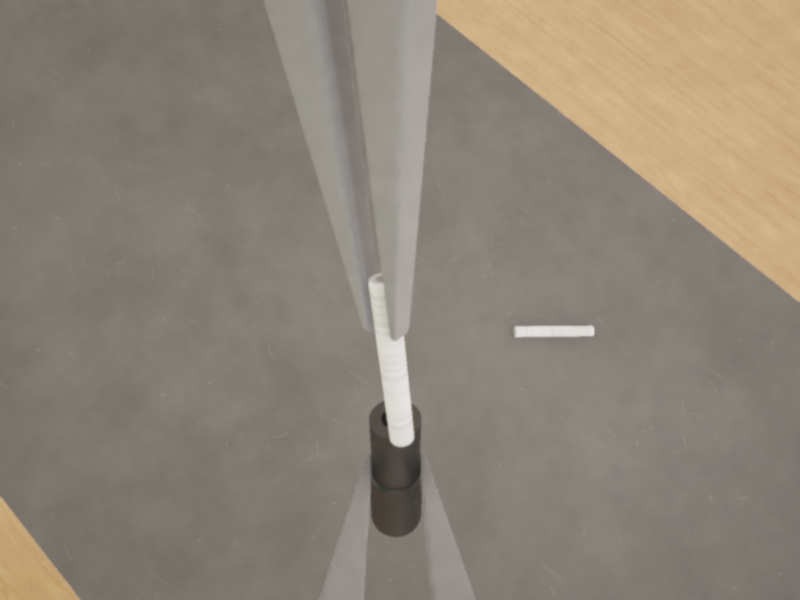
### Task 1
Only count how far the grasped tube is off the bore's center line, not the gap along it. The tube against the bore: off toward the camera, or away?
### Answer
toward the camera
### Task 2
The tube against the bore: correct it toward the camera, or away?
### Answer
away
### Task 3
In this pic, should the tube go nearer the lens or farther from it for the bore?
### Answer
Farther
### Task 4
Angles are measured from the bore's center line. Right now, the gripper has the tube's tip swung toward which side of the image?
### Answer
Right
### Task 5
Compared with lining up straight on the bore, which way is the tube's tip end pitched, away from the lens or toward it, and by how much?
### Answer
Toward the lens, 4°
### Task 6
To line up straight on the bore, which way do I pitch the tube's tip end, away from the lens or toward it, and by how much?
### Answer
Away from the lens, 4°
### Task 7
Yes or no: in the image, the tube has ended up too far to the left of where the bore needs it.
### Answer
No
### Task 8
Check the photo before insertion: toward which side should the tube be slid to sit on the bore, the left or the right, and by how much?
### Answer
The left, 2.3 mm
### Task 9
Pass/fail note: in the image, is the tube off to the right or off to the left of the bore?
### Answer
Off to the right
